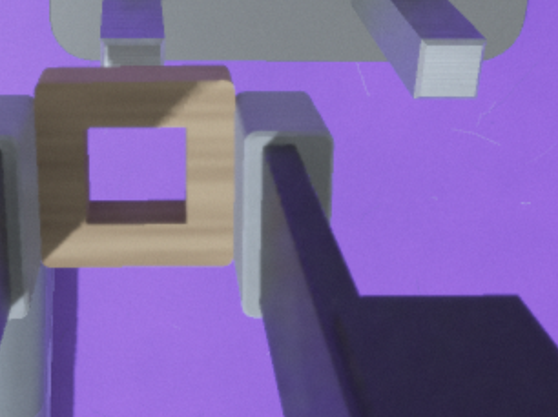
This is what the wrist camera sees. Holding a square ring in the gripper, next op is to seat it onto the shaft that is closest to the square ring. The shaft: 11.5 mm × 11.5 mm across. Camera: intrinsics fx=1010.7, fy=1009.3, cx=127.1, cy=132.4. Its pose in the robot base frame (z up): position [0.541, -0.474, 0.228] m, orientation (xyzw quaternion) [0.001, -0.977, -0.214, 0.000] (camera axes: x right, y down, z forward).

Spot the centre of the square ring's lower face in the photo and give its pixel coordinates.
(136, 155)
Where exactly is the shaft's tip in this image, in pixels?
(132, 70)
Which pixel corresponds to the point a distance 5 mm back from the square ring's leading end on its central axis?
(136, 166)
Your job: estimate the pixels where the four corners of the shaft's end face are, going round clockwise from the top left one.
(104, 44), (160, 44), (159, 95), (104, 95)
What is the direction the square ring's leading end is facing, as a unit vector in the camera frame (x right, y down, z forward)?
[0.03, -0.29, 0.96]
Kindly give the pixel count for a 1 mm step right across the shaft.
5.6
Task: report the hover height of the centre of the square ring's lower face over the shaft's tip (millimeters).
35.5 mm
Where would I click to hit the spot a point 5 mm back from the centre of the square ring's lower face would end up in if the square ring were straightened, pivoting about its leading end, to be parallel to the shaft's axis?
(137, 170)
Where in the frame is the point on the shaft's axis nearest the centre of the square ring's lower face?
(133, 158)
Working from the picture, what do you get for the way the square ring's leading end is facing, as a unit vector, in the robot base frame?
[-0.03, 0.13, -0.99]
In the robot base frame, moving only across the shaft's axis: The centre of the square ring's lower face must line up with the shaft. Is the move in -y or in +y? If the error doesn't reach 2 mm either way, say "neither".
neither
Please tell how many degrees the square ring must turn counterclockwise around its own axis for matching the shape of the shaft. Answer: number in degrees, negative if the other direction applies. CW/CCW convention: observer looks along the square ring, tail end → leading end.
-1
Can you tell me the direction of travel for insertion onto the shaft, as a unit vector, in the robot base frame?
[0.00, 0.00, -1.00]
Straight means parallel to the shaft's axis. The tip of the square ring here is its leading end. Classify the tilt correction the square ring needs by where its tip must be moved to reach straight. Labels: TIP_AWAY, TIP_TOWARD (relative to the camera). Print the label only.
TIP_TOWARD
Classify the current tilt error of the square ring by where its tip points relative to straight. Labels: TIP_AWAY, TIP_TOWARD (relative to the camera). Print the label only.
TIP_AWAY
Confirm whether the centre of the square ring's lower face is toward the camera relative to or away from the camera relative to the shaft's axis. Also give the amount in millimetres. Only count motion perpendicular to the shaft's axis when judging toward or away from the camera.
toward, 0.6 mm
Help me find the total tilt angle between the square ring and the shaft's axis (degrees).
8°
